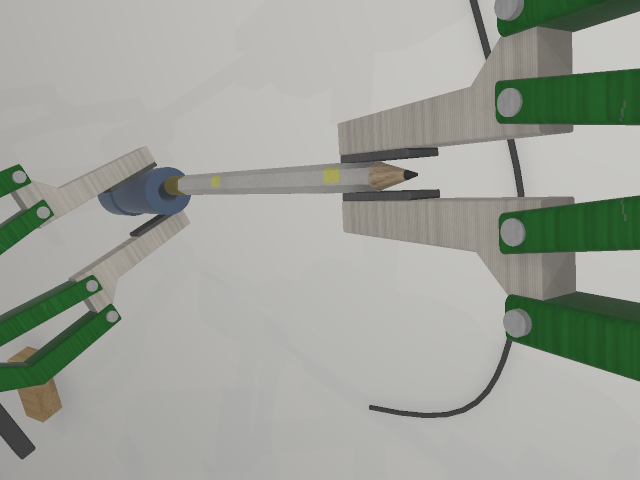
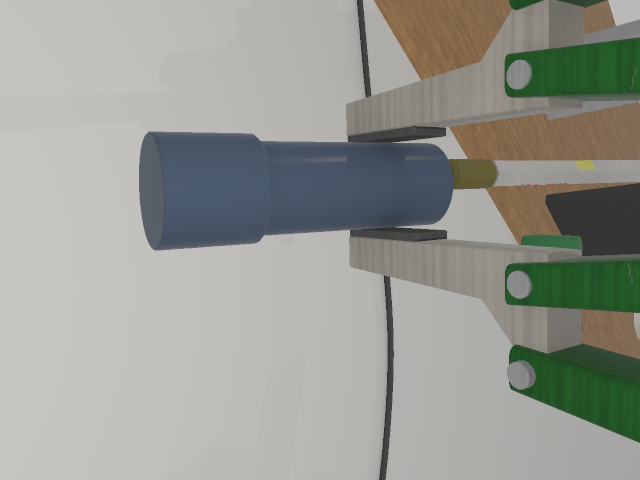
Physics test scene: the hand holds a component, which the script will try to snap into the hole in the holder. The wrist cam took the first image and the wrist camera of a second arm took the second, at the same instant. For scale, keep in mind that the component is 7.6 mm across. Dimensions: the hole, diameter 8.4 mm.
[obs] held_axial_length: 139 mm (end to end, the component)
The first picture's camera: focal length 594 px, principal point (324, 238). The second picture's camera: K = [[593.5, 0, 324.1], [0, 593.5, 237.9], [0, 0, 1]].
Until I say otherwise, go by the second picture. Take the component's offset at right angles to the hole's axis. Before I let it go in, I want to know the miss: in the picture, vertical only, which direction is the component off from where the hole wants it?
Up
